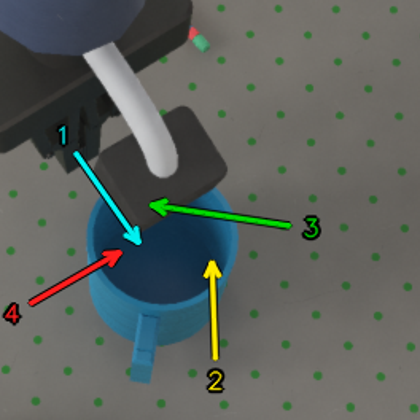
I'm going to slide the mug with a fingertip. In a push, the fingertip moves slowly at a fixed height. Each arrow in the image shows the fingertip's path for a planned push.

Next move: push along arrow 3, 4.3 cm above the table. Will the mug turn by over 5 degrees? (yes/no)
yes
